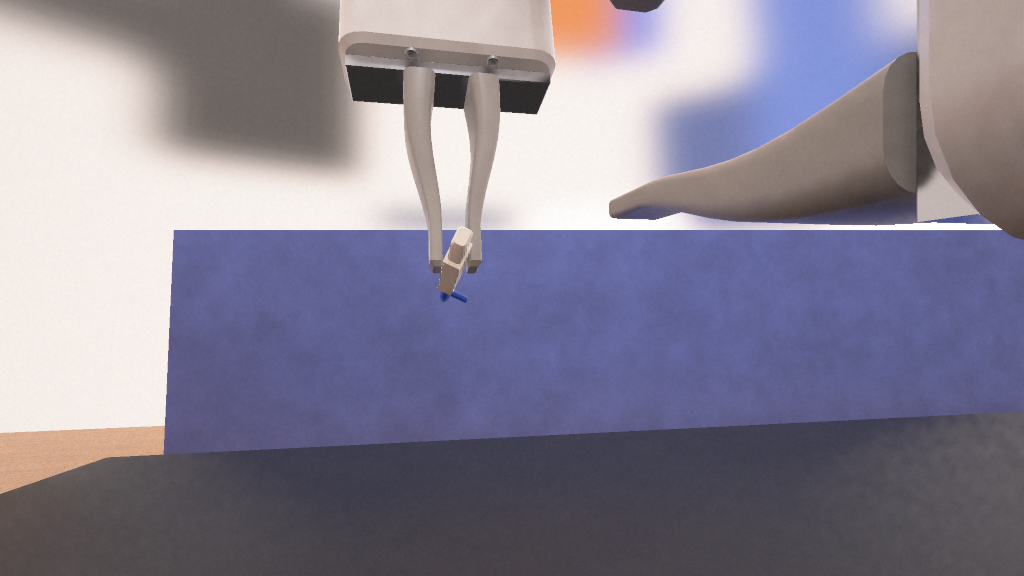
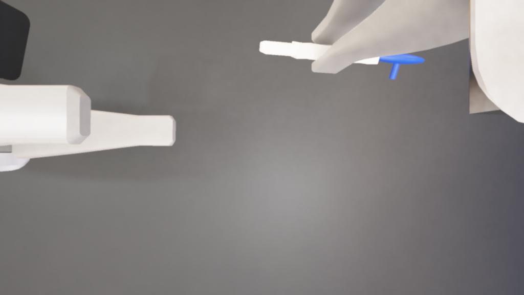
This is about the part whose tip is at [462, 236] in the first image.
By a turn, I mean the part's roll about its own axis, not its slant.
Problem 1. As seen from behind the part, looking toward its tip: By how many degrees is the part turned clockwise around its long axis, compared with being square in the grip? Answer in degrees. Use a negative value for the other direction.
-26.5
